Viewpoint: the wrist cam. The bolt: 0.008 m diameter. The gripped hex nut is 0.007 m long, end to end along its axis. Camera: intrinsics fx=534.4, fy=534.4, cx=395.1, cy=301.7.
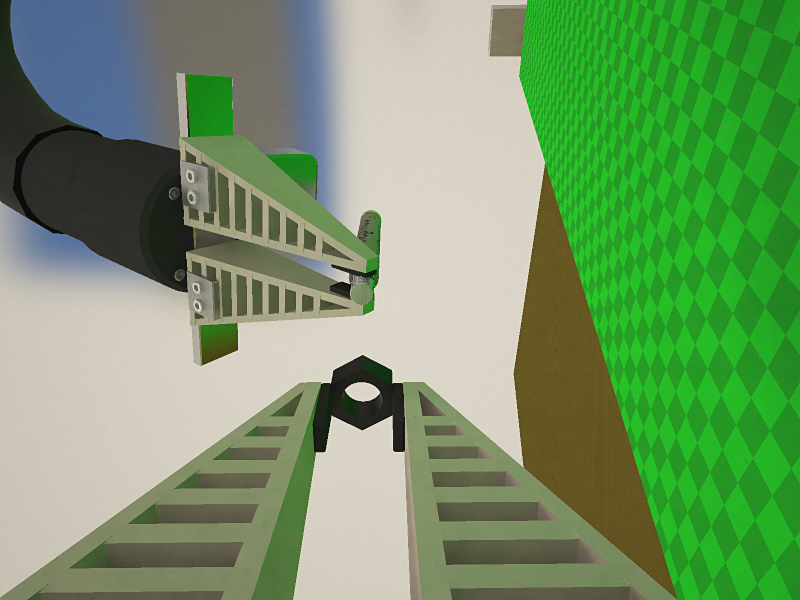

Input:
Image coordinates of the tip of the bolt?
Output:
(361, 294)
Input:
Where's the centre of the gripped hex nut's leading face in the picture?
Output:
(363, 384)
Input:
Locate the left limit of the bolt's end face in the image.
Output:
(350, 293)
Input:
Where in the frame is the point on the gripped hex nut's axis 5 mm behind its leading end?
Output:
(362, 396)
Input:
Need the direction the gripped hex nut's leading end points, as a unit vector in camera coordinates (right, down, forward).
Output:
[-0.02, -0.35, 0.94]
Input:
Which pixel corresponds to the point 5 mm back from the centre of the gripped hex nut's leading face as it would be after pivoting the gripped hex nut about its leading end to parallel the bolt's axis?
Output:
(362, 396)
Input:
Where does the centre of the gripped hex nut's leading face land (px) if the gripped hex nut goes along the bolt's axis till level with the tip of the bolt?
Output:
(370, 292)
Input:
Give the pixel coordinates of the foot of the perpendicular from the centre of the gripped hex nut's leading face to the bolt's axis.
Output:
(350, 387)
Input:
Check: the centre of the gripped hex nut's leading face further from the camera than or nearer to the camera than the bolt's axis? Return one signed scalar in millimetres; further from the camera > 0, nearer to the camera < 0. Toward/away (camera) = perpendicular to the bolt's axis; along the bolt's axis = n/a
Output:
-1.1
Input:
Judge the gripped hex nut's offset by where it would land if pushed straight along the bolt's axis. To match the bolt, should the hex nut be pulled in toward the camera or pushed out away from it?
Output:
Pushed out
